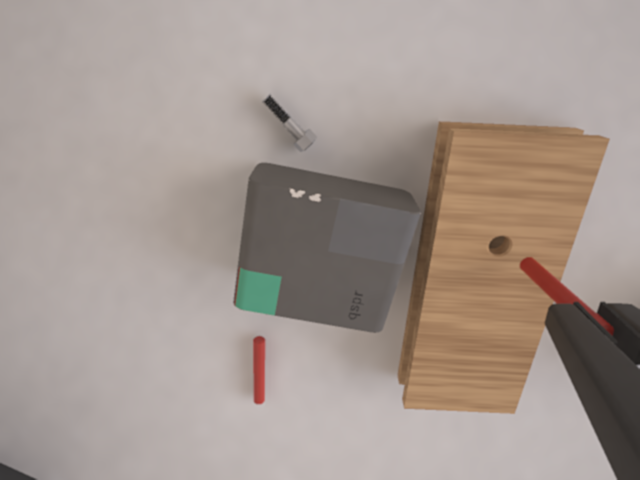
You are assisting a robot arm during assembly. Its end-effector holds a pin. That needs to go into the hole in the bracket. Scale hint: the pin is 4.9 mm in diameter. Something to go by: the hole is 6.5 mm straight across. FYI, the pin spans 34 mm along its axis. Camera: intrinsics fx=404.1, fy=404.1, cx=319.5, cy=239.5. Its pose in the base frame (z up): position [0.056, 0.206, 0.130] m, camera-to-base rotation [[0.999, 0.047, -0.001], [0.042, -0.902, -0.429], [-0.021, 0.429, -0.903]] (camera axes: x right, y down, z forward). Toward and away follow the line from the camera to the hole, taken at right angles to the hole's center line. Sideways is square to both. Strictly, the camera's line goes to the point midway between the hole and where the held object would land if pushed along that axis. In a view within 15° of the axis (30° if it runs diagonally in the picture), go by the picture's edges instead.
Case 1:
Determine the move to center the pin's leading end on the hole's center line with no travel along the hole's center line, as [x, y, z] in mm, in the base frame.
[-7.5, 3.5, 0.0]

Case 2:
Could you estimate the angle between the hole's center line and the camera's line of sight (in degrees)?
34.2

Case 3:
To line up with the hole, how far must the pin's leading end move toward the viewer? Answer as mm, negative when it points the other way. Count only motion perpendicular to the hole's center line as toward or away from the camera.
7.9

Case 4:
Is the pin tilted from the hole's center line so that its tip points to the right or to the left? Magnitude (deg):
3.5° left

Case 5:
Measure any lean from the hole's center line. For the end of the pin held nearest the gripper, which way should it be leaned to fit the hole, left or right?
left

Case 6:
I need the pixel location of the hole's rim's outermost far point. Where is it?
x=505, y=252

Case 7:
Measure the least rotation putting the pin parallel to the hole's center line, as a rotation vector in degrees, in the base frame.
[0, -5, 0]

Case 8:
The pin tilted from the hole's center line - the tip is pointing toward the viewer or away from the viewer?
toward

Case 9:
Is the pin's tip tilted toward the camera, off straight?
Yes.

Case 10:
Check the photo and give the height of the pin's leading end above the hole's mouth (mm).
3.5

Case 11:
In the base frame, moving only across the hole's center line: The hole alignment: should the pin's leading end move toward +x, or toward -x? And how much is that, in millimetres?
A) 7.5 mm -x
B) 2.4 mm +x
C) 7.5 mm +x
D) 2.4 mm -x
A

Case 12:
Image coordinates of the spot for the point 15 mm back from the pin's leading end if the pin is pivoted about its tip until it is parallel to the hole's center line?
x=550, y=289

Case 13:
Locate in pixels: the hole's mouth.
x=499, y=246

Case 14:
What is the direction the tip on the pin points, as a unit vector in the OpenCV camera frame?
[-0.07, -0.44, 0.90]

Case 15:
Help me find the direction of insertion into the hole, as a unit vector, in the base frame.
[0.00, 0.00, -1.00]

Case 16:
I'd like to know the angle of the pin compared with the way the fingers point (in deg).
5.4

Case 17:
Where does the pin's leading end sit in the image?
x=526, y=262

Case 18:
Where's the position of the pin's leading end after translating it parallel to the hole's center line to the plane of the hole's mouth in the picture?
x=521, y=257

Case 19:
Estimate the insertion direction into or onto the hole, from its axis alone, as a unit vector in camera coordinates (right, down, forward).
[0.02, -0.43, 0.90]

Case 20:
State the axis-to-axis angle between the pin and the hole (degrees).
5.4
